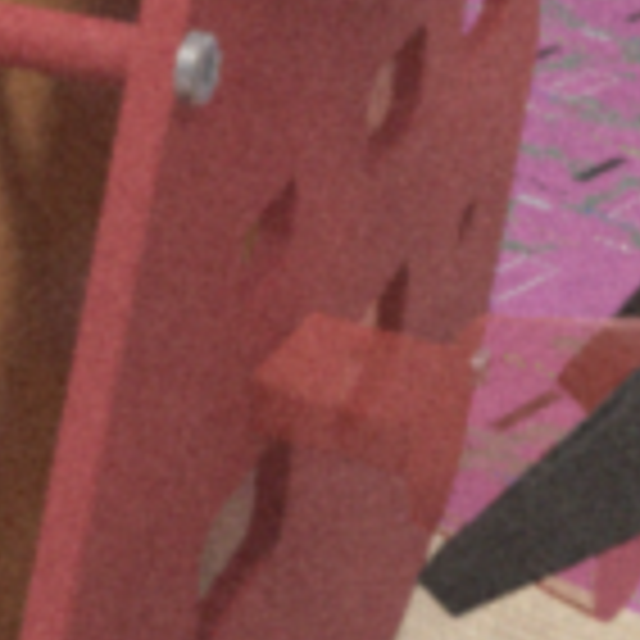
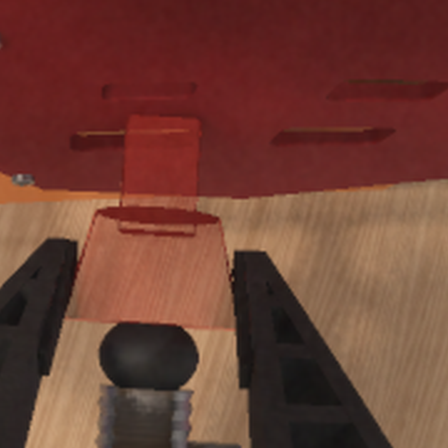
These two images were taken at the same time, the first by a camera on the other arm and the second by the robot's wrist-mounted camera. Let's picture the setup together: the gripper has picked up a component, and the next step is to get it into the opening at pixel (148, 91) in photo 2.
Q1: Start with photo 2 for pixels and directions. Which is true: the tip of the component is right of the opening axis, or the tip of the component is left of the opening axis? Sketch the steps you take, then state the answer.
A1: Tip at [164, 121], opening at [148, 91]
Gap along the axis ≈ 1.0 mm
Pushed straight in, it lands at [163, 116]
Its miss has a component of 13.4 px right
Scale that way ≈ 5.84 px/mm
Offset = 13.4 / 5.84 = 2.3 mm
=> right
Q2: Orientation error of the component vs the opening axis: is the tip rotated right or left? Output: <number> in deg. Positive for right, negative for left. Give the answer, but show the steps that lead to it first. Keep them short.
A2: Tip at [164, 121]
50 mm back along its center line: [145, 402]
If it were straight, that would be at [181, 402]
The difference has a component of 35.7 px left
At about 5.78 px/mm, that's 35.7 / 5.78 = 6.2 mm
Its back end leans asin(6.2 / 50) = 7° that way, so its tip points right
=> 7
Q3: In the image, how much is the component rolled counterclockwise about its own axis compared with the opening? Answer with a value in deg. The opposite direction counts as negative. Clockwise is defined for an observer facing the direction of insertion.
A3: 7
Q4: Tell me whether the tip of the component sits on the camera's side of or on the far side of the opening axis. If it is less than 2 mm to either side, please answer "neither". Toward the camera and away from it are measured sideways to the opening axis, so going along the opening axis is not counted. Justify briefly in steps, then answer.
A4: Photo 2: tip at [164, 121], opening at [148, 91]
Photo 1: tip at [282, 371], opening at [269, 244]
Let g be the gap along the axis, d the offset away from photo 2's camera, and s the offset to the right in photo 2
s ≈ 2.3 mm
In photo 2 it looks 5.7 mm out along the axis: 0.95 g + 0.32 d = 5.7
In photo 1 it looks 11.4 mm across the axis (down is positive): 0.84 d - 0.53 s = 11.4
Solving: g = 0.9 mm, d = 15.0 mm
=> far side
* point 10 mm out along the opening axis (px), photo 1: [376, 265]
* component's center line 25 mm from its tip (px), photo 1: [533, 440]
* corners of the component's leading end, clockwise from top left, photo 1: [313, 310], [311, 366], [251, 433], [252, 376]
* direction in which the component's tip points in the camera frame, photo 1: [-0.88, -0.18, 0.45]
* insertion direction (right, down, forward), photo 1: [-0.93, -0.15, 0.34]
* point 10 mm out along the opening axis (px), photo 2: [152, 150]
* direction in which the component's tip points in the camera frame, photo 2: [0.07, -0.99, 0.13]
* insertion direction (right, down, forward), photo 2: [-0.06, -0.99, 0.12]
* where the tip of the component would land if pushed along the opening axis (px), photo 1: [272, 368]
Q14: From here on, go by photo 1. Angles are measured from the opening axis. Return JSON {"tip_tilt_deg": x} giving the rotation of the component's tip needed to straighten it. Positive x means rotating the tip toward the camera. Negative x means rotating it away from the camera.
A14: {"tip_tilt_deg": 6}
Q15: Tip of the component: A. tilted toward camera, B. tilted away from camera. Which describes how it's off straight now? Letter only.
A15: B
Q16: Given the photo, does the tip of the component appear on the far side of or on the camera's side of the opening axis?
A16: far side
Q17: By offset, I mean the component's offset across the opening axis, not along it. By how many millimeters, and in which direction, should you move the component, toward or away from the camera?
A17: 10.2 mm toward the camera
